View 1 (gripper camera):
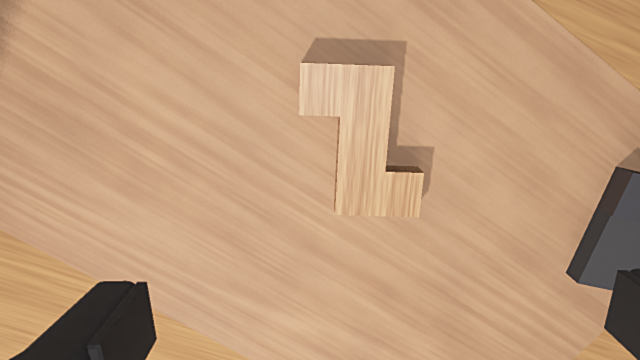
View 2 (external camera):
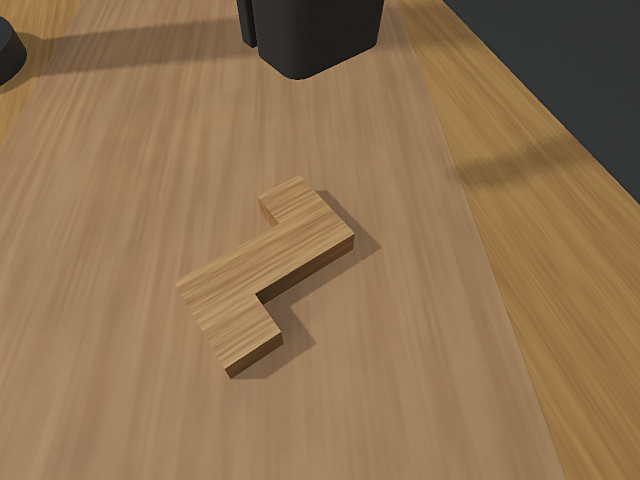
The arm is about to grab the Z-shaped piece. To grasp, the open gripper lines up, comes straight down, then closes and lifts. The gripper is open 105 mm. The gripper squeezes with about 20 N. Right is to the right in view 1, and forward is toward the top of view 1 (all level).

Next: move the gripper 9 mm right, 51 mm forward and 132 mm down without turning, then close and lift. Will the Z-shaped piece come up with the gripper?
Yes

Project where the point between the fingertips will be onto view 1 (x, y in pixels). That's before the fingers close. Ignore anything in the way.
(362, 62)

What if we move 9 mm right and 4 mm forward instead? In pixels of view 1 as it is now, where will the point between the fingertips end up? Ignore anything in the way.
(423, 287)

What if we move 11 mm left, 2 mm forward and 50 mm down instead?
(327, 212)

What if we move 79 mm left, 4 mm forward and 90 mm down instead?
(171, 174)

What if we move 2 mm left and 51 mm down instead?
(353, 217)

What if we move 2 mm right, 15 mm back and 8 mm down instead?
(380, 337)

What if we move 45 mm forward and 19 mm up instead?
(417, 124)

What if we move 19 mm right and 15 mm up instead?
(491, 349)

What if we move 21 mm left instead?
(291, 305)
